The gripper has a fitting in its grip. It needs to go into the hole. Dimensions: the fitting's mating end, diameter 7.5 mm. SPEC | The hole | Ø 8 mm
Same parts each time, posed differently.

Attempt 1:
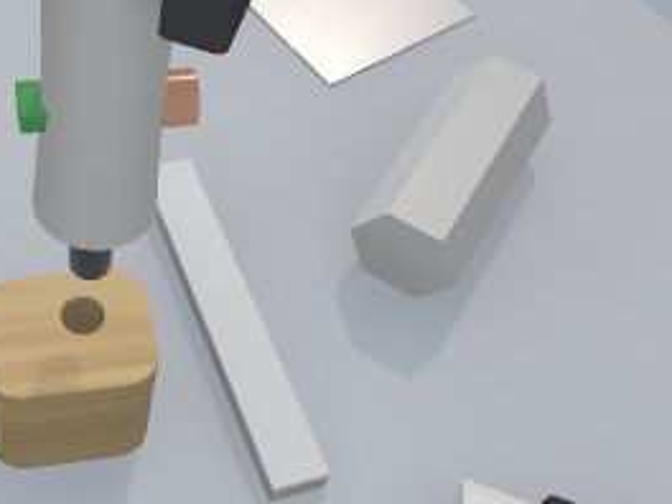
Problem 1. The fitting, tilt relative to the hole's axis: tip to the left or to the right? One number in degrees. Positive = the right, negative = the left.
-0.6
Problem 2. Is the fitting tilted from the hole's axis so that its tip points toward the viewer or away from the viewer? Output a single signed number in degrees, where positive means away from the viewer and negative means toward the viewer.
-1.5
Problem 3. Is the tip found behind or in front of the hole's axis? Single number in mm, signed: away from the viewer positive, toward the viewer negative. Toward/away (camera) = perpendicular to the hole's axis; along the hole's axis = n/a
2.1
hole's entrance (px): [82, 315]
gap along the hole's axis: 13.8 mm

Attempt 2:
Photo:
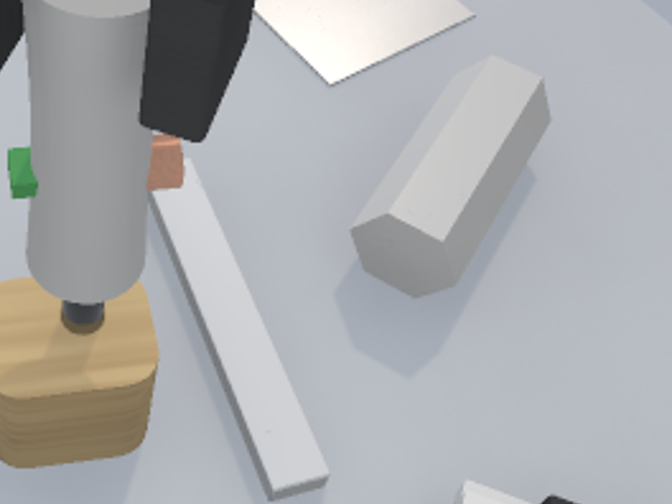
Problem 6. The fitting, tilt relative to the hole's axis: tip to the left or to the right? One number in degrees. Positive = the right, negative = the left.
0.0
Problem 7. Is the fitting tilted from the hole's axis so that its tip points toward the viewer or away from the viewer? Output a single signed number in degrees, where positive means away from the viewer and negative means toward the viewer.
0.0
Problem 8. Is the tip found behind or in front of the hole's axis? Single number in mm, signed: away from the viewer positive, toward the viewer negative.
0.0
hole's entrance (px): [82, 315]
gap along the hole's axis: 2.4 mm

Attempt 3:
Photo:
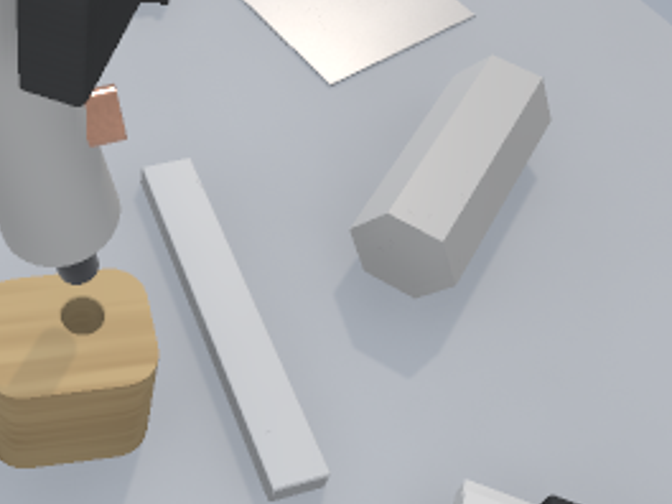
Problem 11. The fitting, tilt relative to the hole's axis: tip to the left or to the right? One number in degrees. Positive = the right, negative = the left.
11.4
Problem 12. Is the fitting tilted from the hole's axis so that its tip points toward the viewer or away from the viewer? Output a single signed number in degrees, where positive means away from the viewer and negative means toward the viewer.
4.0
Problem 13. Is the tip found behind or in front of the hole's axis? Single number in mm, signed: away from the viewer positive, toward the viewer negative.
3.6
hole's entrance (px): [82, 315]
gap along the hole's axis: 10.2 mm

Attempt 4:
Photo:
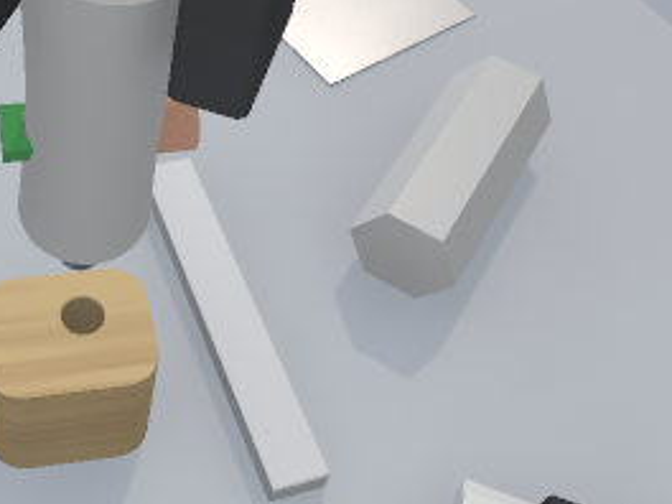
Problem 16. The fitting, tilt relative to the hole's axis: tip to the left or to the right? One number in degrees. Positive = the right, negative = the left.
-1.5
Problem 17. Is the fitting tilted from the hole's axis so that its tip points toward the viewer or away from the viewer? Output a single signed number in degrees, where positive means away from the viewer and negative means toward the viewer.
10.8
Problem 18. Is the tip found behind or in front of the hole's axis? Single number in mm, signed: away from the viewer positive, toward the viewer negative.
-1.5
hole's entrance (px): [82, 315]
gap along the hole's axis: 22.7 mm

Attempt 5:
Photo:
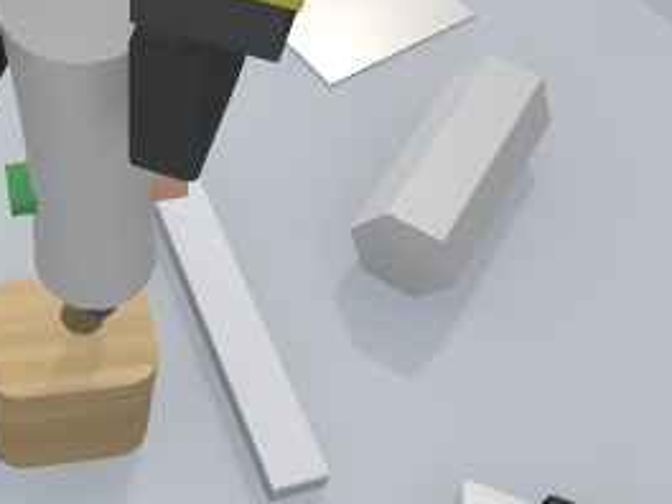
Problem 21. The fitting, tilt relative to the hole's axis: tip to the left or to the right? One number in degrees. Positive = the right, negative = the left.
3.2
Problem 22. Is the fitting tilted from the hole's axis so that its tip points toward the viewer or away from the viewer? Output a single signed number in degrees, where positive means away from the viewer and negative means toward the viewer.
6.4
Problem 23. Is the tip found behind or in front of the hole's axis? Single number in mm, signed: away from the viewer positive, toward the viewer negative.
-0.5
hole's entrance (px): [82, 315]
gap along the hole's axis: 5.8 mm

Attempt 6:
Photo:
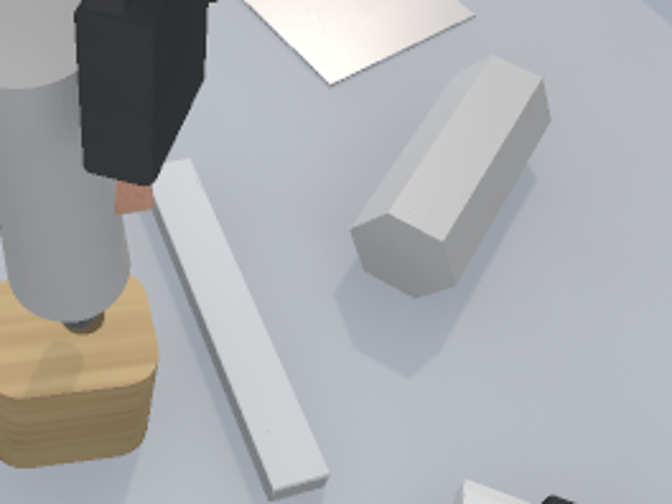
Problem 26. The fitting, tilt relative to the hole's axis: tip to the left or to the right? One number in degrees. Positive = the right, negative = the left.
5.3
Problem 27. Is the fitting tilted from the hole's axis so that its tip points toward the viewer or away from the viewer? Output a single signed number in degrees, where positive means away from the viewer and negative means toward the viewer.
7.7
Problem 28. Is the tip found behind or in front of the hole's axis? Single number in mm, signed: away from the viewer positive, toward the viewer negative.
-2.8
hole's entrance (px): [82, 315]
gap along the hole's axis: 6.2 mm

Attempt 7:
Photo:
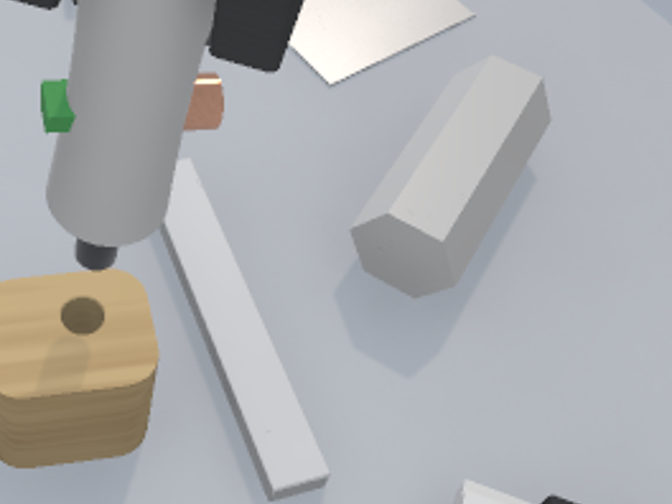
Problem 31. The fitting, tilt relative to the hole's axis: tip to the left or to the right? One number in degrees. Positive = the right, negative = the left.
-4.5
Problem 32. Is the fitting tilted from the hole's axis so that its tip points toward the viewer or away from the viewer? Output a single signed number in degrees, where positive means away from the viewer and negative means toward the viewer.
1.1
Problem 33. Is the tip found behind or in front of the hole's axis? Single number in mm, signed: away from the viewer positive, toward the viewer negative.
4.8
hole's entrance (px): [82, 315]
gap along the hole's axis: 13.0 mm
